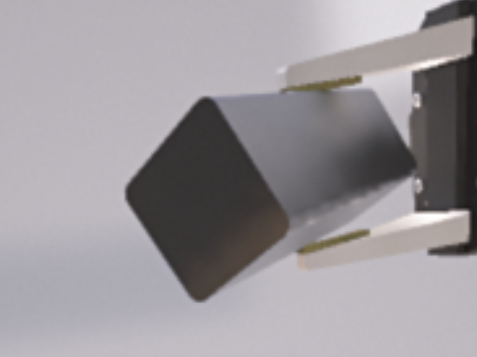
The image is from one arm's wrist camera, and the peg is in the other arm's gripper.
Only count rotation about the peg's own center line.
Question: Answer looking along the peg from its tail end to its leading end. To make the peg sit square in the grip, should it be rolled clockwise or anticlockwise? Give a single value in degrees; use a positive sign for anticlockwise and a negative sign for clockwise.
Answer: 29.3

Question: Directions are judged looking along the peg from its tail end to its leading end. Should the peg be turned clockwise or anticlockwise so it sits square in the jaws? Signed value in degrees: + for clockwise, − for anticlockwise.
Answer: -29.3

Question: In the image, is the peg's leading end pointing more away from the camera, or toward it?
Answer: toward

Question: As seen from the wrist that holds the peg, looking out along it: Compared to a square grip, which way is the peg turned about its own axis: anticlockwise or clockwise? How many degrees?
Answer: clockwise, 29.3°
